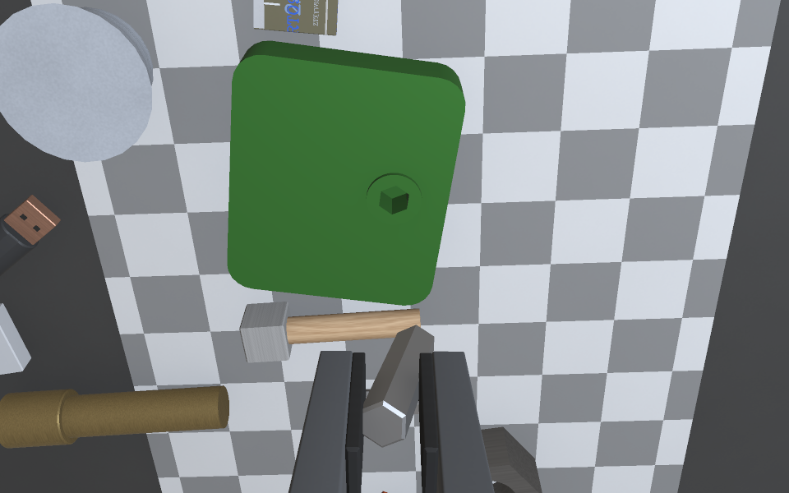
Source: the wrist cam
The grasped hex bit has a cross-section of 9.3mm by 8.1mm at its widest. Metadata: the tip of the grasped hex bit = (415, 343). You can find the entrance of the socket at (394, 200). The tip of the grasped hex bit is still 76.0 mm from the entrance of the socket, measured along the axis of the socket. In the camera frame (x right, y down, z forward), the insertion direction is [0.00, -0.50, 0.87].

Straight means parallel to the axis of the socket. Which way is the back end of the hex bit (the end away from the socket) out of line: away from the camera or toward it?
Toward it

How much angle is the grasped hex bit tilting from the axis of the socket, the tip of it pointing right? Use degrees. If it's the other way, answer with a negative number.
11

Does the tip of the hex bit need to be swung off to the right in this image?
No.

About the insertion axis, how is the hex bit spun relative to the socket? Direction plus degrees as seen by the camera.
CCW 7°

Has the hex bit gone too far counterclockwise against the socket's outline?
Yes

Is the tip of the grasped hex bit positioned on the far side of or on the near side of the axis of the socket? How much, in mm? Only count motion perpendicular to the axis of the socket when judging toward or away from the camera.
near side, 2.8 mm

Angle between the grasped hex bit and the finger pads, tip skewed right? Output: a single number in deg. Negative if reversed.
11

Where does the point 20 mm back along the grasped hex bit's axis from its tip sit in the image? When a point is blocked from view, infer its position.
(398, 386)

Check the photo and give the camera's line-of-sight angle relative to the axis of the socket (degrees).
26°

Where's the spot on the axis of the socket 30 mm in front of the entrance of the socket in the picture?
(393, 249)

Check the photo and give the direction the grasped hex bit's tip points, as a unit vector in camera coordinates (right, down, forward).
[0.19, -0.29, 0.94]

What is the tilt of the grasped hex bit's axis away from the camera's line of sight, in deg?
26°

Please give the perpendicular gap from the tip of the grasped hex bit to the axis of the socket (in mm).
5.7 mm
